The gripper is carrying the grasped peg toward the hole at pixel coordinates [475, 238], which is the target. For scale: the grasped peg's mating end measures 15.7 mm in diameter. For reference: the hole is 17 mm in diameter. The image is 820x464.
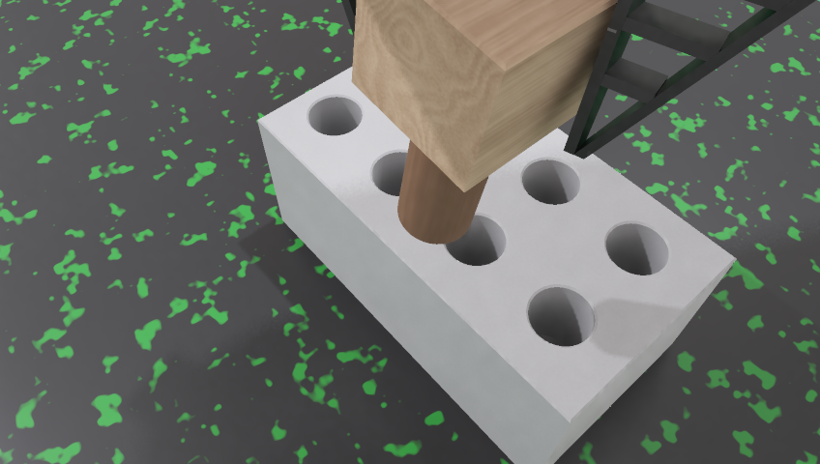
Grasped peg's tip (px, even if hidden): (433, 216)
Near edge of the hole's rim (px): (472, 264)
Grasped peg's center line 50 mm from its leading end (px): (484, 36)
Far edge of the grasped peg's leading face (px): (437, 193)
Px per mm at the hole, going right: 3.7
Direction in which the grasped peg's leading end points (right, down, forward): [-0.12, 0.51, 0.85]

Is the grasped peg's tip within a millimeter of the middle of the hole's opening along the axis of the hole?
No
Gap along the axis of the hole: 37.7 mm
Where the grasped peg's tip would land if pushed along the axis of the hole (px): (427, 303)
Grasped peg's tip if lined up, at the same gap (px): (490, 145)

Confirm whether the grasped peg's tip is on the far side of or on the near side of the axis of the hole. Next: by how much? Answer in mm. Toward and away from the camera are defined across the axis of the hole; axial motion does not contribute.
Near side, 21.8 mm

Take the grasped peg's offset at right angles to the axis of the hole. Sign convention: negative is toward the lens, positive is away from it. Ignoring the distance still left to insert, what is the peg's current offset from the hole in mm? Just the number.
-21.8

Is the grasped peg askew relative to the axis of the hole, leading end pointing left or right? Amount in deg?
Left, 7°

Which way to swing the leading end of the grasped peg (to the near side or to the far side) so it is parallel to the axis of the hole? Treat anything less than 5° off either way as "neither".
neither

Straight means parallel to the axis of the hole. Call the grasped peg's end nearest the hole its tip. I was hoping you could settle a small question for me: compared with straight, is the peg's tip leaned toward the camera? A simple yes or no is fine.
No
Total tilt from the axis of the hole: 7°
